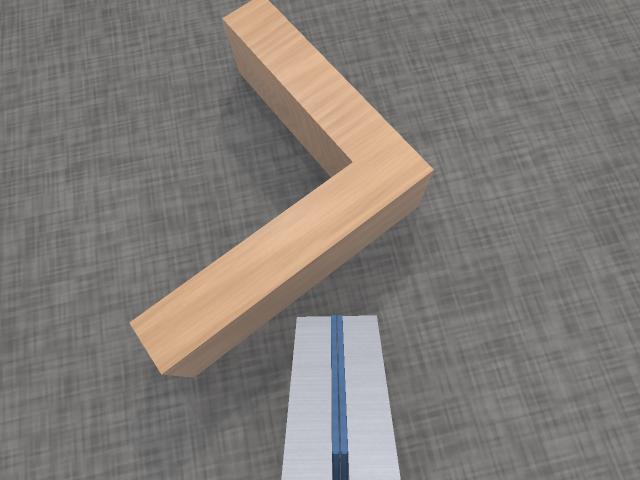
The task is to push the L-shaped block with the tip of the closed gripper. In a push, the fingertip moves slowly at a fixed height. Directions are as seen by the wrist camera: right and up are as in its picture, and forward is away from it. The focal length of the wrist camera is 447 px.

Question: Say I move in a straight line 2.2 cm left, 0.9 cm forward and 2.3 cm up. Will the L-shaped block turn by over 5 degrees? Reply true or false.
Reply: true
